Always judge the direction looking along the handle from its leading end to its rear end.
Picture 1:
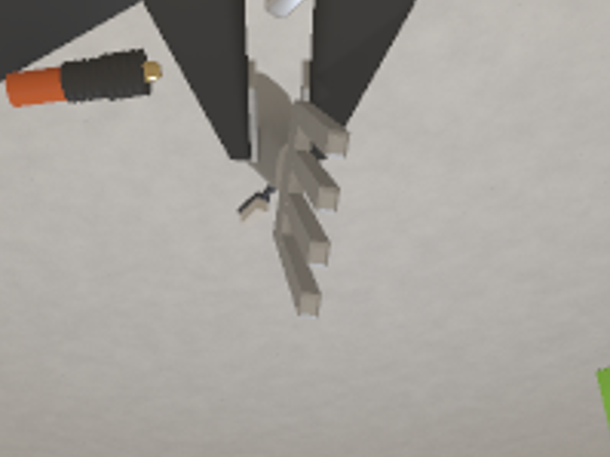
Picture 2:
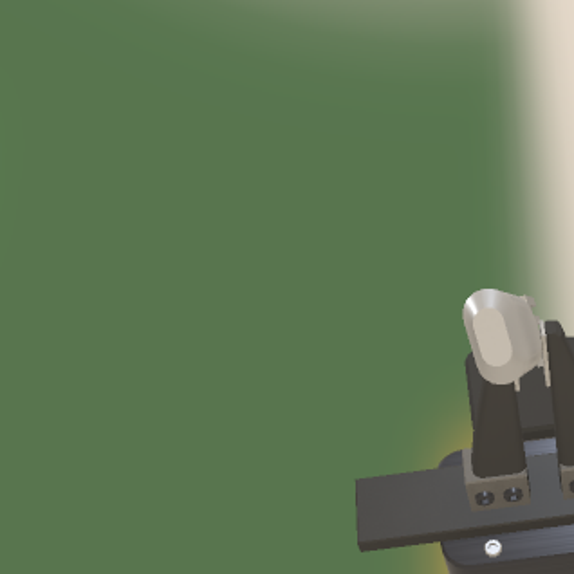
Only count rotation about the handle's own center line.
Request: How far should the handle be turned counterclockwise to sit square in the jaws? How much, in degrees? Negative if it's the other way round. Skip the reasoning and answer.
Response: -9
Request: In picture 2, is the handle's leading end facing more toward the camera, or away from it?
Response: toward
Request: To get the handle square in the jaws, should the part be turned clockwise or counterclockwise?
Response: clockwise
